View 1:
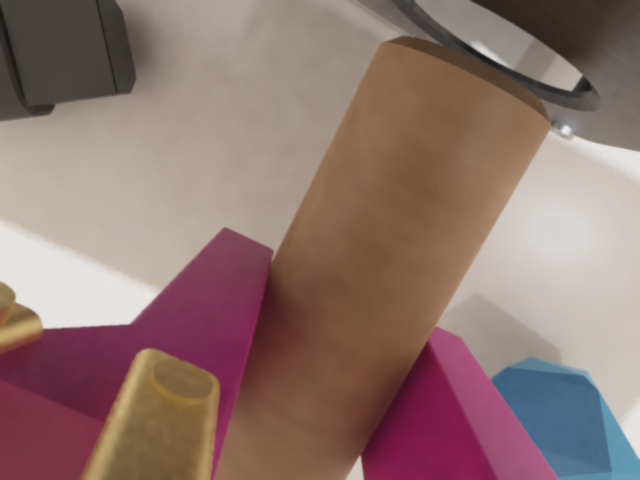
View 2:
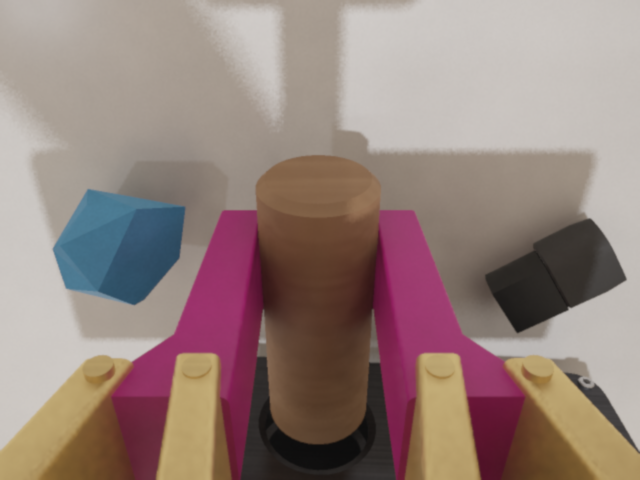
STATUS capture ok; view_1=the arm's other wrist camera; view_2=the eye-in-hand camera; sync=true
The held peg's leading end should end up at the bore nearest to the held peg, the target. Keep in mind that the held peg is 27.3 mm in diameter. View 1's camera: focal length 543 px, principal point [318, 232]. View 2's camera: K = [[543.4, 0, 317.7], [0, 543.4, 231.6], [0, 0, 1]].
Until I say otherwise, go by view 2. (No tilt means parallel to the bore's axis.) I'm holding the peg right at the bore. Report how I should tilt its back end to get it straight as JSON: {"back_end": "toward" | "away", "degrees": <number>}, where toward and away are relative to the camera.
{"back_end": "away", "degrees": 2}

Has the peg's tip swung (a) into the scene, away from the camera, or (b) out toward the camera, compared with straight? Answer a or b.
a

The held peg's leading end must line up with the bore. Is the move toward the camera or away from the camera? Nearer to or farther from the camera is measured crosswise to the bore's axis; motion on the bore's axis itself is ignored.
toward

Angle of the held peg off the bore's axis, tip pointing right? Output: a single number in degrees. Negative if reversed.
4

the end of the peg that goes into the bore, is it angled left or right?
right
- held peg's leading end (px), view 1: [469, 74]
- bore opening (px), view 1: [488, 48]
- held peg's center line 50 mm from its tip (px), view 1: [316, 358]
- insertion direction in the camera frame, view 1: [0.51, -0.83, -0.22]
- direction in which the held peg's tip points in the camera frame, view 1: [0.44, -0.87, -0.21]
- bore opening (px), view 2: [317, 422]
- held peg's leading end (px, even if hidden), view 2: [318, 407]
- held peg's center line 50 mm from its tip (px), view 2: [318, 267]
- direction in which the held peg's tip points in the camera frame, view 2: [0.00, 0.85, 0.53]
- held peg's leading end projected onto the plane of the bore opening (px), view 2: [317, 416]
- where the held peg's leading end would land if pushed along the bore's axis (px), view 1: [485, 49]
